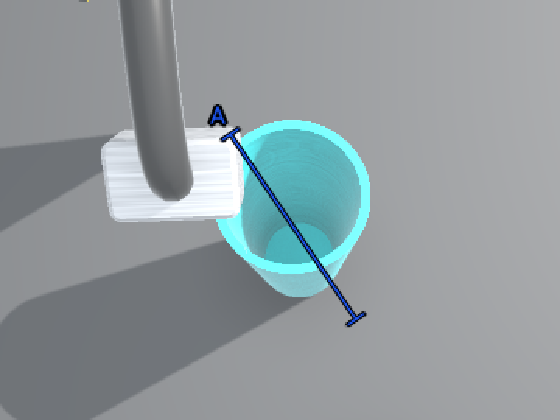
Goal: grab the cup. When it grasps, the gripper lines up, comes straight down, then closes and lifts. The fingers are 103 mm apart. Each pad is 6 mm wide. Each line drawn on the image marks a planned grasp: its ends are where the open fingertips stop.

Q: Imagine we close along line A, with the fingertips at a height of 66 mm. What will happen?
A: It's held firmly, and lifts cleanly.
